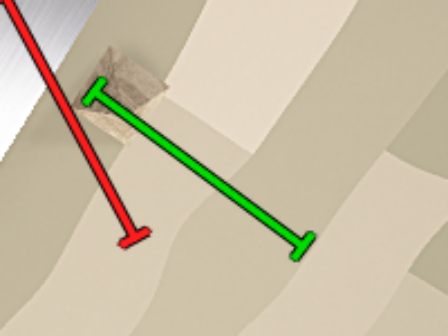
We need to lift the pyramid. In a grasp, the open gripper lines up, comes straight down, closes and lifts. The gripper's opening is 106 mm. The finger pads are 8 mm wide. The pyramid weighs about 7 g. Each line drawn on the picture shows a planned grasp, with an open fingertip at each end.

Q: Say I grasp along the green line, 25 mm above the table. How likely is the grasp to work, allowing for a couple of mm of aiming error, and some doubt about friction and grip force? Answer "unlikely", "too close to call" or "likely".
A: likely
